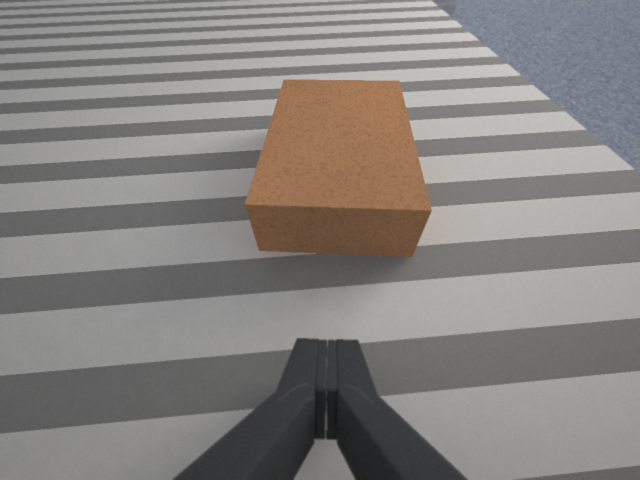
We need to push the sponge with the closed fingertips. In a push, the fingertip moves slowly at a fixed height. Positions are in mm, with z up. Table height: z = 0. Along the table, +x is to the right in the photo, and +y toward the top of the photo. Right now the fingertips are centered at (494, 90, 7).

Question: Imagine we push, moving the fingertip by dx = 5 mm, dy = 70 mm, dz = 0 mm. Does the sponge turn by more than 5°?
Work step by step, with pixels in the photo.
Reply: The push goes from (327, 359) to (335, 199).
In the photo, it goes mostly up.
The center of mass is at (338, 154). Projected to the push's height, it's at (337, 166).
The push's line passes through the center of mass.
Pushing up, through the center of mass, slides it with almost no turn.
Answer: No

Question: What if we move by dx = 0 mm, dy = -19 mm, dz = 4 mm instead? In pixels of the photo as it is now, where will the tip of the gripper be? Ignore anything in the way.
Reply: (328, 434)

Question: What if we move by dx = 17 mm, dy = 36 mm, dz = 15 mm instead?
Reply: (376, 235)
